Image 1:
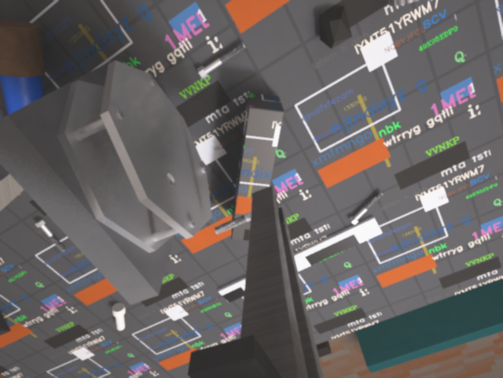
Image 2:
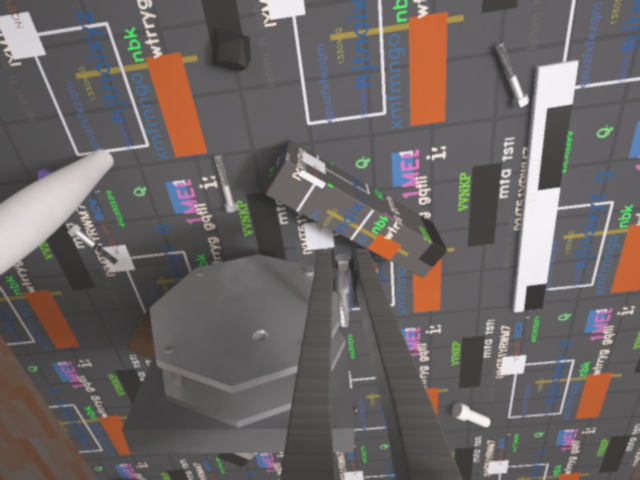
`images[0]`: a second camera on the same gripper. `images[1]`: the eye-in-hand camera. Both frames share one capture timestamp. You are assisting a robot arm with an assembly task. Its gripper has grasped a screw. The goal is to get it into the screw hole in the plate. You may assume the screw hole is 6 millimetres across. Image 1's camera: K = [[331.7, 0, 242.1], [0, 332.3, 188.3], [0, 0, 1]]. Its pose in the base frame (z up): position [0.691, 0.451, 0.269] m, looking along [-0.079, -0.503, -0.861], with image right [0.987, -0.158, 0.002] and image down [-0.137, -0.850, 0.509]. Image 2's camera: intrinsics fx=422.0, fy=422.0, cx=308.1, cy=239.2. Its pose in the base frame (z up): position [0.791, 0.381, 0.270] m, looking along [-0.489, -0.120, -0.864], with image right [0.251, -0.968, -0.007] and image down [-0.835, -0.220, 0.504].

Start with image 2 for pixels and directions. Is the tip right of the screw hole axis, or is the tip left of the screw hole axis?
Right
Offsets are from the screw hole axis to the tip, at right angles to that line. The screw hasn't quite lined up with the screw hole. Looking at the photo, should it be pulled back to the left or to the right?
It should be pulled back to the left.
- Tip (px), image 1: (216, 230)
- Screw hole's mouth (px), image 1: (171, 179)
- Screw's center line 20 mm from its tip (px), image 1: (245, 218)
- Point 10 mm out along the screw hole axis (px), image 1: (186, 173)
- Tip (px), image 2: (343, 324)
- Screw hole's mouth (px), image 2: (260, 335)
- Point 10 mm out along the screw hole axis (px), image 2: (258, 320)
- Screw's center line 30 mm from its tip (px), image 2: (343, 275)
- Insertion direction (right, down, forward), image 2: [0.02, 0.86, 0.50]
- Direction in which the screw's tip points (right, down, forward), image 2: [0.05, 0.87, 0.49]
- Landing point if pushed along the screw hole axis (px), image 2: (343, 333)
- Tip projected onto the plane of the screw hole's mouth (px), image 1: (207, 233)
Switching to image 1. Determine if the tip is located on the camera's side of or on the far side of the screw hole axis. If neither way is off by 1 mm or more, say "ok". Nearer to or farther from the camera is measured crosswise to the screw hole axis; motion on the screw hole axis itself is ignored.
Far side
